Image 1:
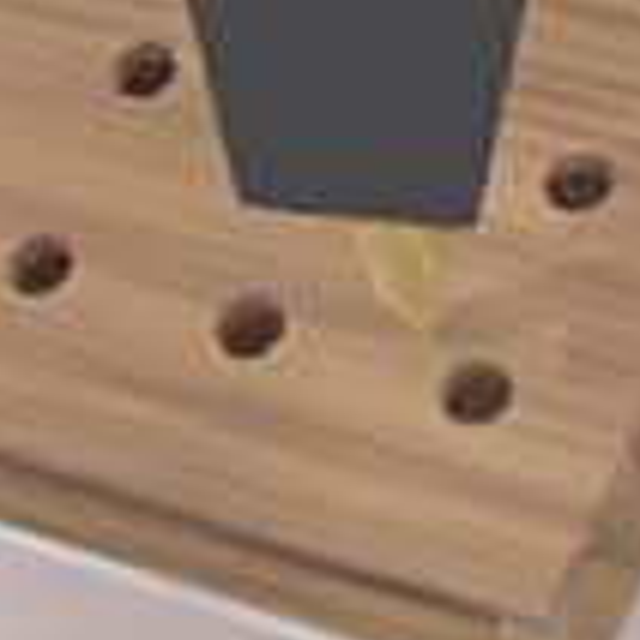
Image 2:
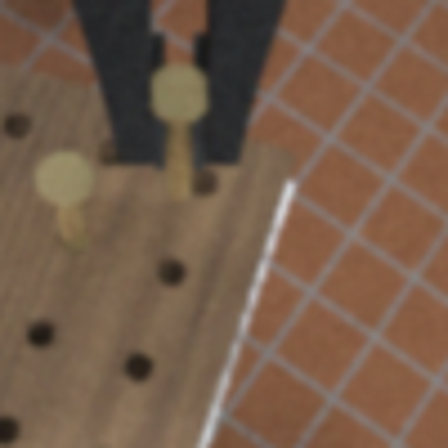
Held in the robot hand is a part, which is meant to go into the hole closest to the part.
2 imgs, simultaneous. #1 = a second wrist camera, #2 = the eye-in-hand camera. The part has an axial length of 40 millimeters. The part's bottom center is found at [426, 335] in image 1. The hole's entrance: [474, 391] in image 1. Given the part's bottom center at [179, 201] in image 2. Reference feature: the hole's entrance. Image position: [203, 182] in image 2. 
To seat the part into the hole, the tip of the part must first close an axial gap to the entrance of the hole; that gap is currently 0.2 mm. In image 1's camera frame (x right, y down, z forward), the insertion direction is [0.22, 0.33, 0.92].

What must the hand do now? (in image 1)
Swing the part's upper end 2 deg toward the camera, pivoting on its bottom. Move the part 1.6 mm right and 5.2 mm toward the camera. Then push it straight in.
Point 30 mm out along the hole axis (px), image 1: [369, 104]
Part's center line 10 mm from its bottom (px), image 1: [393, 243]
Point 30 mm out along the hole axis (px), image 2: [216, 101]
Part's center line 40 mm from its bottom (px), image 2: [179, 92]
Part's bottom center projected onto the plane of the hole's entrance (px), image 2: [179, 201]
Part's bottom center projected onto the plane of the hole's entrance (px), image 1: [427, 336]
